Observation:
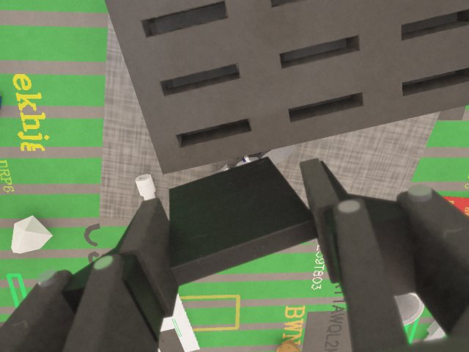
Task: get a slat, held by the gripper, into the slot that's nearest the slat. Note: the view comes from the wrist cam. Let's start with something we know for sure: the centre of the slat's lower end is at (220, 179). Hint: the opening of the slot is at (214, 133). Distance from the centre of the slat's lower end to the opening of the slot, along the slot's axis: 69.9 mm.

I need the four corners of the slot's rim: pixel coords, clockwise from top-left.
(176, 135), (248, 118), (251, 131), (179, 147)

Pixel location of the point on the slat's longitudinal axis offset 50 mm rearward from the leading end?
(245, 247)

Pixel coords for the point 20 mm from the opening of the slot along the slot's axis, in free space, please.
(214, 145)

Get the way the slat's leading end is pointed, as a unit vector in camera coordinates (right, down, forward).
[-0.18, -0.37, 0.91]

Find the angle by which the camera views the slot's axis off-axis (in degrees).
18°

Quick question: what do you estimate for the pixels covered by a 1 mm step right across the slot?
1.7

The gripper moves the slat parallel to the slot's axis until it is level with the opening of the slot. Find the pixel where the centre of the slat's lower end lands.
(217, 127)

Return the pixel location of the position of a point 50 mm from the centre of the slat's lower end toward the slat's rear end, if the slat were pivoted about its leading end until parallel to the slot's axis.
(226, 256)

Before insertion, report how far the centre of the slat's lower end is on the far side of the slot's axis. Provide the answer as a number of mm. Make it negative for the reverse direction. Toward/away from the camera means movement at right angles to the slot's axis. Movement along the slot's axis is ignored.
-4

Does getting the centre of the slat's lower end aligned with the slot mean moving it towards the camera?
no

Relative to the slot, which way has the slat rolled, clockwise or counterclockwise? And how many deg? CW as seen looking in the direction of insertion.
counterclockwise, 3°

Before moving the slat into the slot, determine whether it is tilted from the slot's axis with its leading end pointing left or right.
left

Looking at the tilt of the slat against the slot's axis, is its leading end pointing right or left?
left

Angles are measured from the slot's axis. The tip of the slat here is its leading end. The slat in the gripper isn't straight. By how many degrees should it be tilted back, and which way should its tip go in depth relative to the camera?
3°, tip toward the camera

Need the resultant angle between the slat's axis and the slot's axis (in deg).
7°
